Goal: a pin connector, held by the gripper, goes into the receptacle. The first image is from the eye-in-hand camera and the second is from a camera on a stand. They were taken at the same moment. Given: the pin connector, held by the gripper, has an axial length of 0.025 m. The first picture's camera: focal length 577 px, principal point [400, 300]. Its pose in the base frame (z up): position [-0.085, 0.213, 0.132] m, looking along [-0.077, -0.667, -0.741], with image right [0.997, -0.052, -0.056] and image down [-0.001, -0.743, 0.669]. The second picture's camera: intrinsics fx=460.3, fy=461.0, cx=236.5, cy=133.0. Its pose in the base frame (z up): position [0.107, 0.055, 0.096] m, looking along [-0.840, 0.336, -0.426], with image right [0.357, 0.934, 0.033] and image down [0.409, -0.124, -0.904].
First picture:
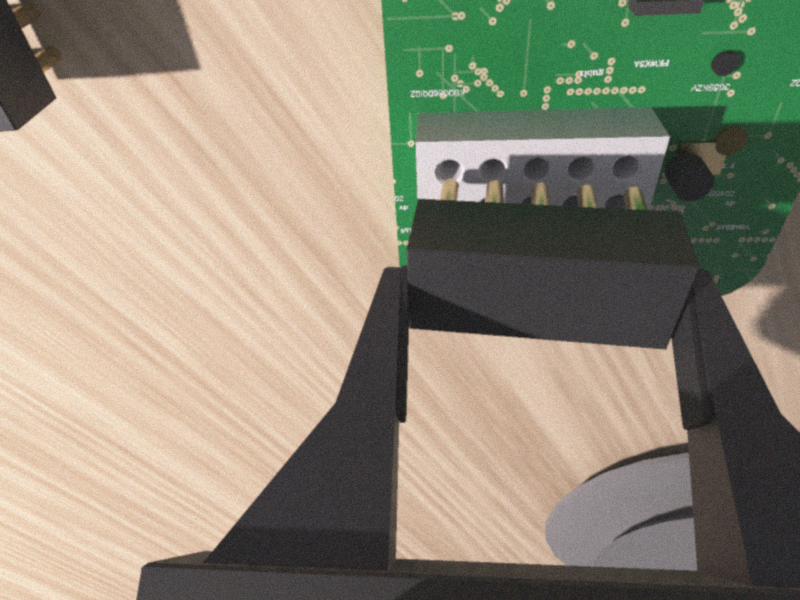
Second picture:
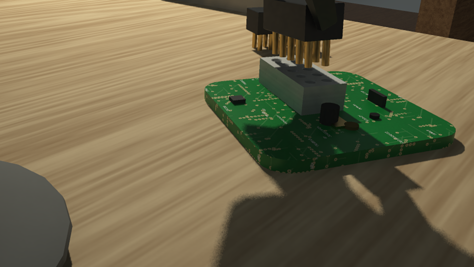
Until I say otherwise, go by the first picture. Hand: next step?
Tilt the pin connector's tail end 5° right, pivoting on its leading end. Move the pin connector 1 mm closer to the camera. Then slide it straight in.
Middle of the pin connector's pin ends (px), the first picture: [537, 209]
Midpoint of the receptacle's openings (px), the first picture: [534, 189]
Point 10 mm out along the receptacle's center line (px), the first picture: [541, 219]
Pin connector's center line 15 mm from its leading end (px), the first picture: [539, 260]
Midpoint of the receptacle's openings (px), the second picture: [300, 69]
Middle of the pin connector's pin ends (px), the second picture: [298, 59]
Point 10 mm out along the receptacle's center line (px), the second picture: [302, 47]
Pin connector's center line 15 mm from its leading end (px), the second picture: [300, 24]
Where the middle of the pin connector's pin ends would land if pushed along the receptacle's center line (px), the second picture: [297, 69]
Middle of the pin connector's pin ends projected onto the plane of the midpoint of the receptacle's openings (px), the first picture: [534, 195]
